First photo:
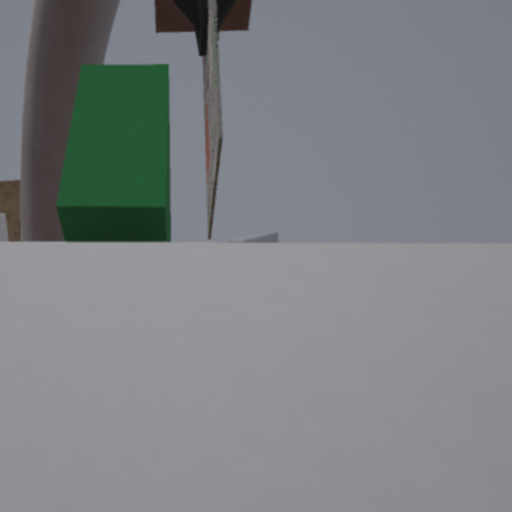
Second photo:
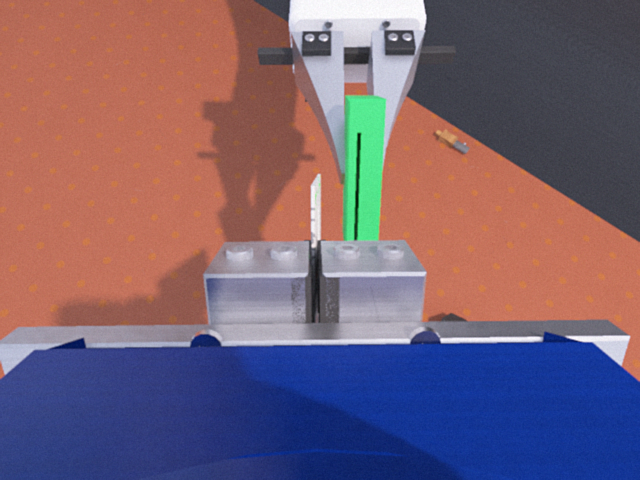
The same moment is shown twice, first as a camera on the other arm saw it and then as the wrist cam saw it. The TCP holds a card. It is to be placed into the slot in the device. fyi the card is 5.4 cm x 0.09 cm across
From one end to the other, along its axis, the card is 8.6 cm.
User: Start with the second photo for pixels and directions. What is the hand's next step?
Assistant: Swing the card's back end 11° to the far side, pivoting on its tip. Shift the card 19 mm right and 13 mm to the near side. Then push it straight in.
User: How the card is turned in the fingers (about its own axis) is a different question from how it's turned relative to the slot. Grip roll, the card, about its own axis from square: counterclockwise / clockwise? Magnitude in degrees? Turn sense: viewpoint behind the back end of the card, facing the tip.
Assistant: 0°
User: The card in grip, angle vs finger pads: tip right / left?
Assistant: Right
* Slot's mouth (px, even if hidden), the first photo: x=149, y=208
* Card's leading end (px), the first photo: x=214, y=196
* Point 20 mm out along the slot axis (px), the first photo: x=152, y=153
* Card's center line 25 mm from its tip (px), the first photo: x=211, y=127
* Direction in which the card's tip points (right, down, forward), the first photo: [0.00, 0.90, -0.43]
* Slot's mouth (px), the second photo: x=357, y=192
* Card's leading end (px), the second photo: x=319, y=235
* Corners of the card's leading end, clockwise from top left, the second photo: x=318, y=177, x=320, y=177, x=320, y=289, x=318, y=289
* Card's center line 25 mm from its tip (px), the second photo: x=318, y=247
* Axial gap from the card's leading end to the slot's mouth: 18 mm
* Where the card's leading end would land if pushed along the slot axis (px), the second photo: x=320, y=221
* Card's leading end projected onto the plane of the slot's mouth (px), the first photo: x=216, y=245
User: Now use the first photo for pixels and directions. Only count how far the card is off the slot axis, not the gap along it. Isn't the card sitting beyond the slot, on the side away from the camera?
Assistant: Yes
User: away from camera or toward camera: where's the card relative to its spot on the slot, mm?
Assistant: away from camera, 15 mm
